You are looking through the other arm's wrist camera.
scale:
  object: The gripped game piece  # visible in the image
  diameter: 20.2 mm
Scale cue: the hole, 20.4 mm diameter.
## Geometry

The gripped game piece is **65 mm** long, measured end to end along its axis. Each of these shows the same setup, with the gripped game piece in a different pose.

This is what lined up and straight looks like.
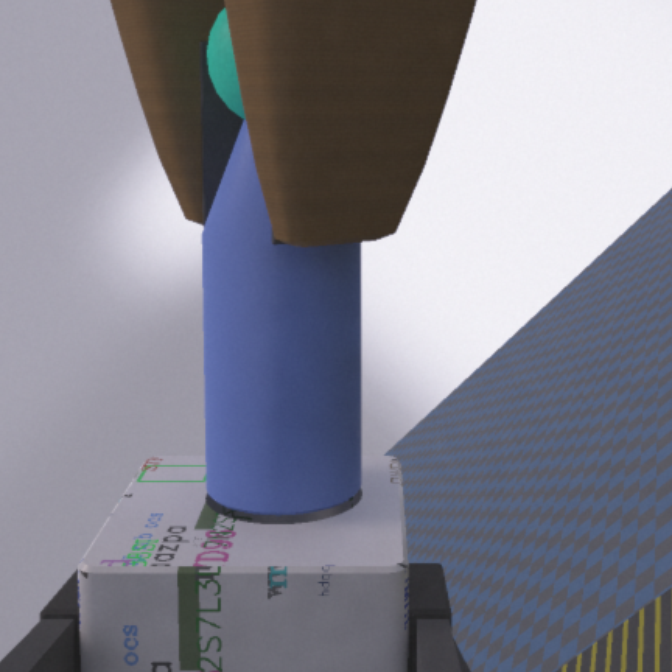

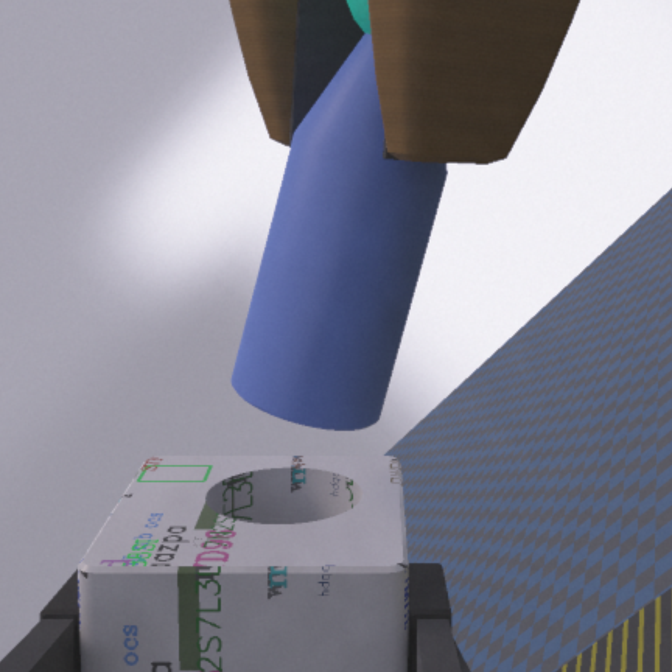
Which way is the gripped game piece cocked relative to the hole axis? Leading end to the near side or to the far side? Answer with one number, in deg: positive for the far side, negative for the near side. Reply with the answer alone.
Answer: +3.4
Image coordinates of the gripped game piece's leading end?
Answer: (305, 400)

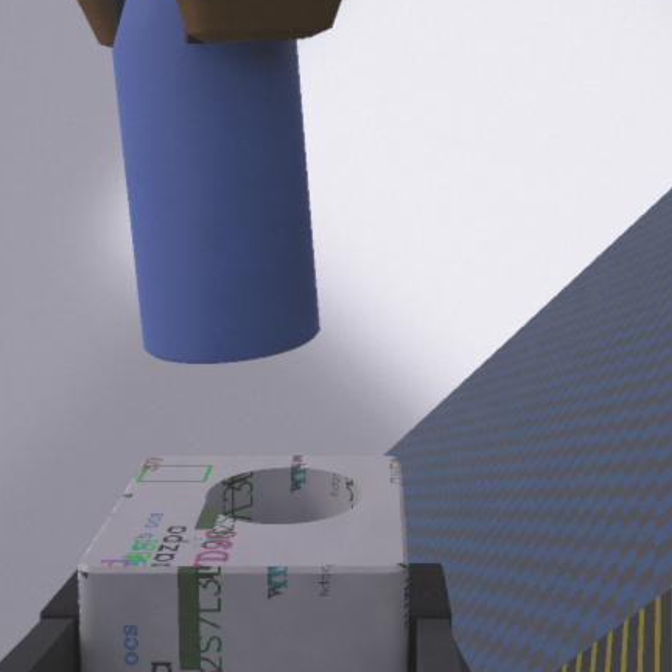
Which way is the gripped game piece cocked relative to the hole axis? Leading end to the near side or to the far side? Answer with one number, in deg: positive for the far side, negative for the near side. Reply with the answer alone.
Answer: +2.3
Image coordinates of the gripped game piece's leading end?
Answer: (233, 339)

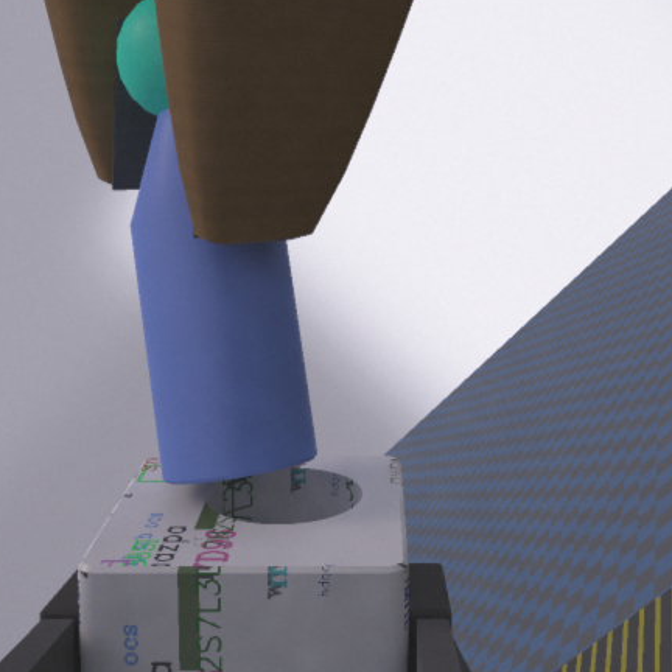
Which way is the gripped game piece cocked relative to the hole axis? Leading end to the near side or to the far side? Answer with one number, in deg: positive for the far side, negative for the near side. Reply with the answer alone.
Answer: -13.5
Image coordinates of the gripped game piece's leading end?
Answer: (241, 469)

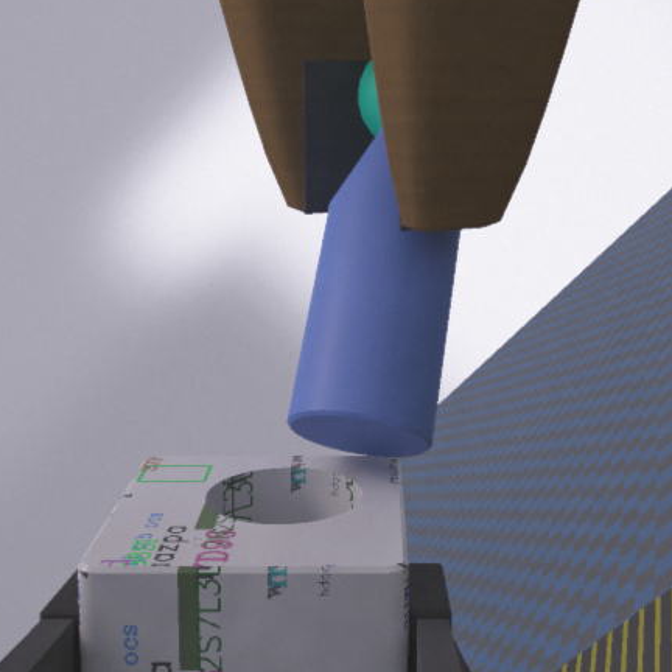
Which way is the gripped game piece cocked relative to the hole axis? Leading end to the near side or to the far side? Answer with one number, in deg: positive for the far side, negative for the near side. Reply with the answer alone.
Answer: -32.0
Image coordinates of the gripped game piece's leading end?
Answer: (358, 437)

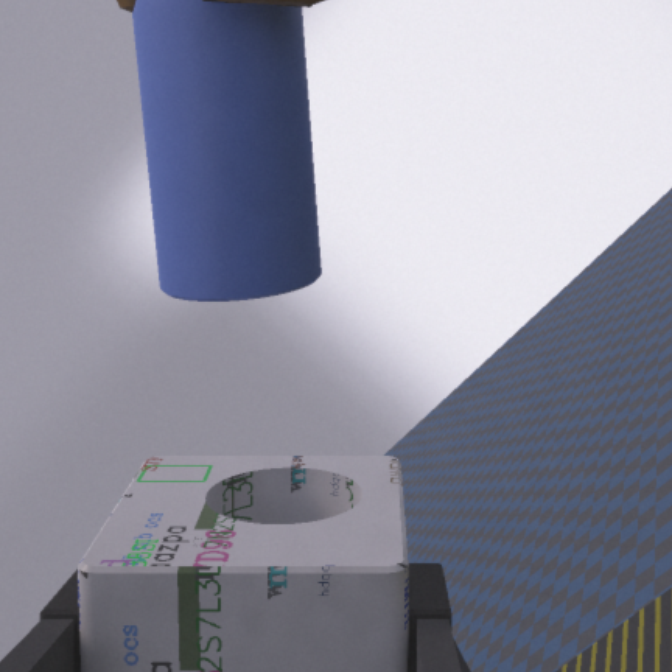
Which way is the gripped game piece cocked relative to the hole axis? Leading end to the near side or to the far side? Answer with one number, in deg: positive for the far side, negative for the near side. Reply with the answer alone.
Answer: +3.2
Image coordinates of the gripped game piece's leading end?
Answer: (241, 282)
